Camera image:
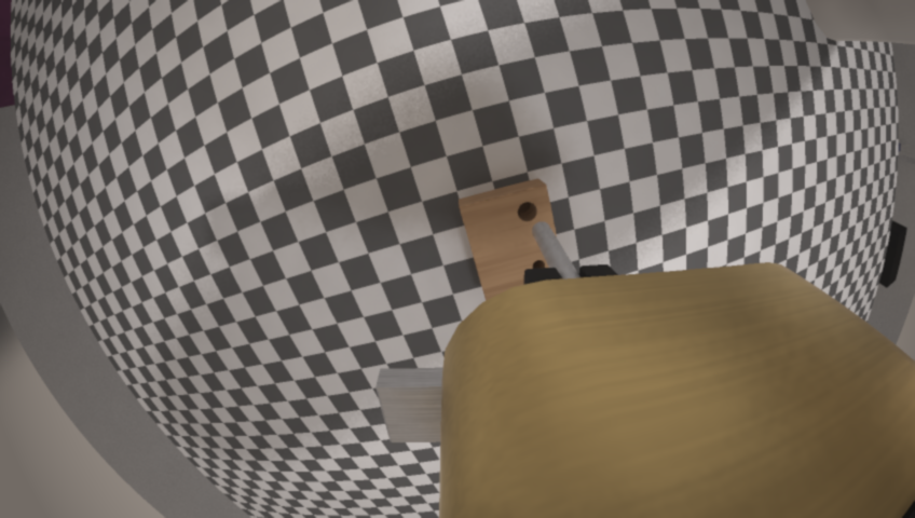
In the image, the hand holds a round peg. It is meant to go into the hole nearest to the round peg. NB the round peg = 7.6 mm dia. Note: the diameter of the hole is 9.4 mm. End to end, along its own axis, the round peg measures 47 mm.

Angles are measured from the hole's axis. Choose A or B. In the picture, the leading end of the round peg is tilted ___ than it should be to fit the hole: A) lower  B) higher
B

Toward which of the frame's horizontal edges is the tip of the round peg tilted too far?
Toward the top edge

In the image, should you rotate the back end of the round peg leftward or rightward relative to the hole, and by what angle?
Leftward, 3°

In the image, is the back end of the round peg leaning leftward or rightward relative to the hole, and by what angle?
Rightward, 3°
